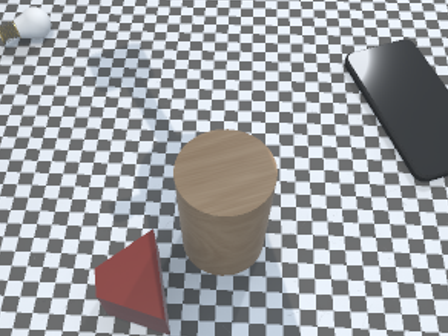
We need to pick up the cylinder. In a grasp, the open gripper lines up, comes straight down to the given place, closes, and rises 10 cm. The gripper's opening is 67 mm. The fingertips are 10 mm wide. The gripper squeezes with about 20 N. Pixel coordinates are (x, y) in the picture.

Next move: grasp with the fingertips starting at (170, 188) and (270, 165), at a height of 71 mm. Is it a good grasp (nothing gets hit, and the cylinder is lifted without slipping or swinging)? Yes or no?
Yes
